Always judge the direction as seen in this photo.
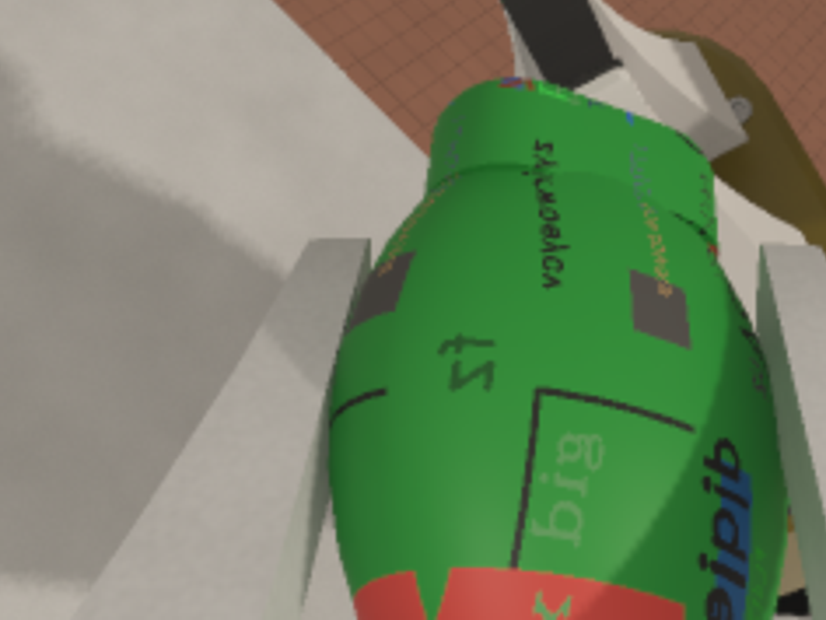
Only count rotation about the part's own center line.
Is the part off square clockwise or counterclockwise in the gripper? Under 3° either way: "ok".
clockwise
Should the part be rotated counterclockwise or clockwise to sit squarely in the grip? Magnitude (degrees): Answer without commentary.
counterclockwise, 27°
